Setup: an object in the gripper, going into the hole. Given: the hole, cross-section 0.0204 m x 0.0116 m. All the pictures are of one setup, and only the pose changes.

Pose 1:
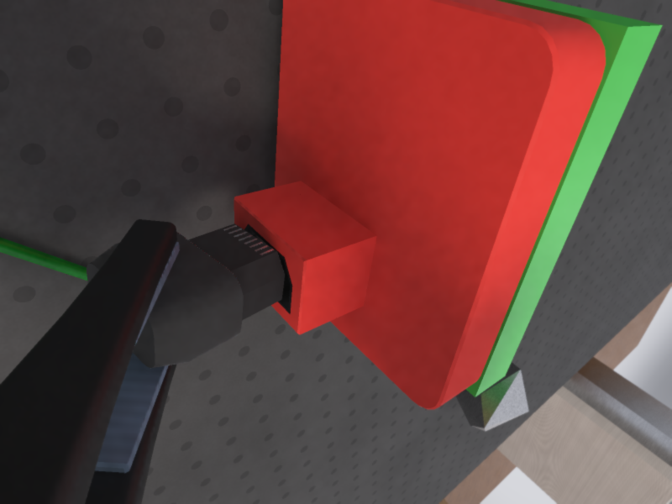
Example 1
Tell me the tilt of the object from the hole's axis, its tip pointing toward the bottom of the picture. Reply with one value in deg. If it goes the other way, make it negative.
-4.2
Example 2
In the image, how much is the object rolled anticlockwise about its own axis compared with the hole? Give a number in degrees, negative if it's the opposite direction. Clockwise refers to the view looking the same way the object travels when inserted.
0.0
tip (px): (254, 257)
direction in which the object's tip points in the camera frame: [0.65, -0.32, 0.69]

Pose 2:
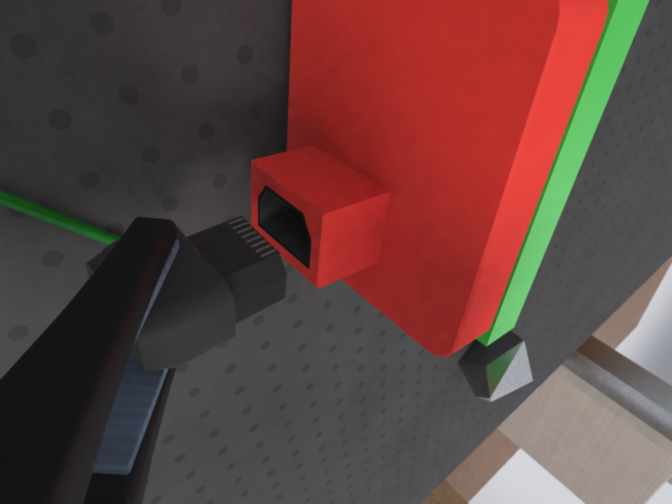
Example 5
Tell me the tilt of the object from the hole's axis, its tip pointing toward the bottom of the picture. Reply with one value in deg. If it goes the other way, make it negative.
-3.7
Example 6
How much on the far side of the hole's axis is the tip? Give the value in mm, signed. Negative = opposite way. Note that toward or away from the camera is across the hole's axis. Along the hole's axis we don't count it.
-4.7
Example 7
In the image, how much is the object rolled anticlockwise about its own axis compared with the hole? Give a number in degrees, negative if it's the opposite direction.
-6.6
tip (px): (259, 252)
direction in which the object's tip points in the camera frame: [0.75, -0.37, 0.55]

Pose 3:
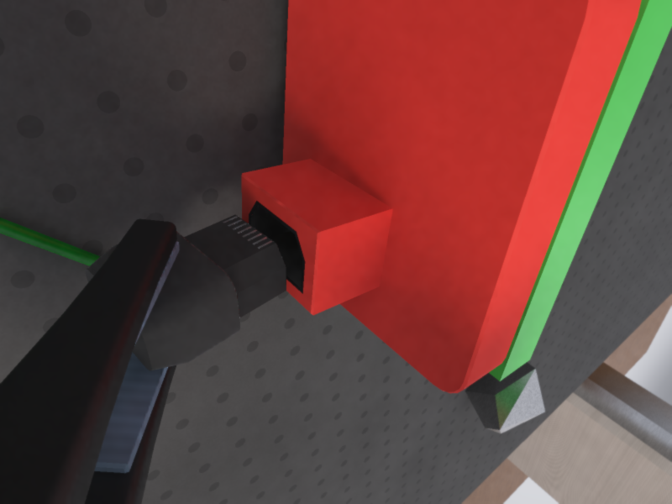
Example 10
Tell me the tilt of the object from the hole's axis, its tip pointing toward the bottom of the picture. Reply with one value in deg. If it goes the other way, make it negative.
-8.3
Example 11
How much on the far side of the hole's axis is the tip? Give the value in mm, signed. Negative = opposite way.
3.9
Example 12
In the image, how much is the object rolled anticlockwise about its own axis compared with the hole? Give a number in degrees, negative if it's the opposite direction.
-1.9
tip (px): (257, 248)
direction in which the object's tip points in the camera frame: [0.71, -0.41, 0.58]

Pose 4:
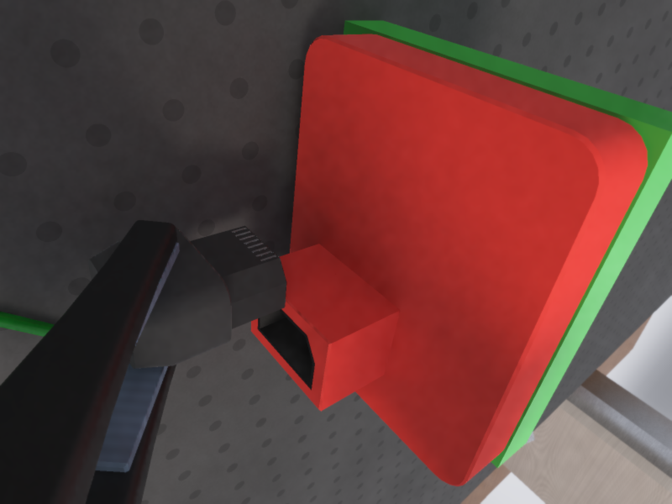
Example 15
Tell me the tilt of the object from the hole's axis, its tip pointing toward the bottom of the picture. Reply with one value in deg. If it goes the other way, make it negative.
-0.1
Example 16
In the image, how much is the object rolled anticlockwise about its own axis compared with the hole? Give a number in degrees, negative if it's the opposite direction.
0.0
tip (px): (261, 262)
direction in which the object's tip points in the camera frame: [0.78, -0.28, 0.56]

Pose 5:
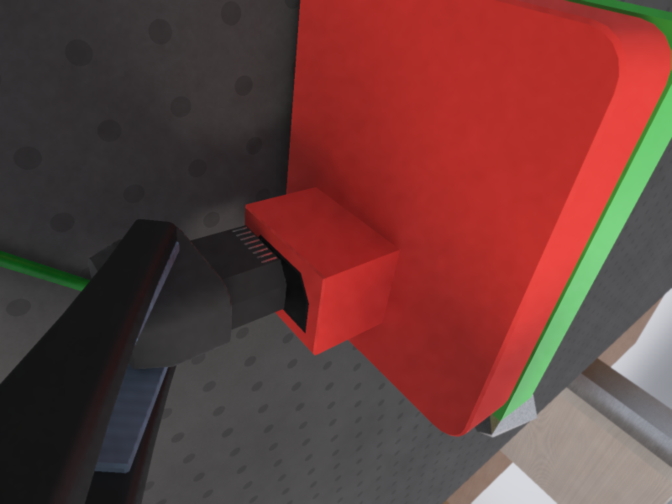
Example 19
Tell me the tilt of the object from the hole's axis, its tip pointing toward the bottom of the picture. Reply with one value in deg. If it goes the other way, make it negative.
0.0
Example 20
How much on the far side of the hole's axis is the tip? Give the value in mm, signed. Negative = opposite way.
4.4
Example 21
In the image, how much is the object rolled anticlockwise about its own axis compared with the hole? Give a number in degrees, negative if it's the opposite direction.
-1.6
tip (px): (261, 262)
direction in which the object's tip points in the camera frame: [0.78, -0.28, 0.56]

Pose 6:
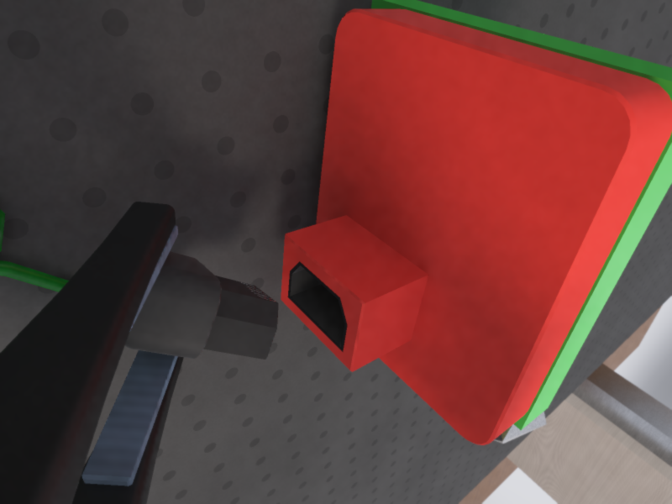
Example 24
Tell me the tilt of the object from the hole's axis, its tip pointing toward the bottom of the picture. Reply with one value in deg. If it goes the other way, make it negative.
31.0
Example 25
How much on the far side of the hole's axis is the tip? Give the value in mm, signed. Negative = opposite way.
1.2
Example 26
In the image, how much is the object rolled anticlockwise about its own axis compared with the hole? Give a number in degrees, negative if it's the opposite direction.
19.5
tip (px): (258, 318)
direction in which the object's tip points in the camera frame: [0.81, 0.26, 0.52]

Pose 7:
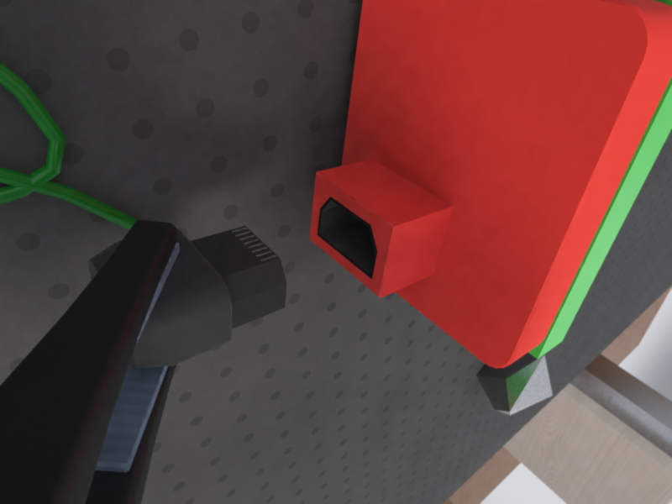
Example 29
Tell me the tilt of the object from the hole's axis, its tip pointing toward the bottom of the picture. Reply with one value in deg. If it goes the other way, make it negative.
0.0
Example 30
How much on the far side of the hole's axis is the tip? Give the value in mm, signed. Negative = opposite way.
0.0
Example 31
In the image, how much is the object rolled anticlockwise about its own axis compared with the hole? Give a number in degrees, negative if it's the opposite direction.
0.0
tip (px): (261, 262)
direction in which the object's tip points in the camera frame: [0.78, -0.28, 0.56]
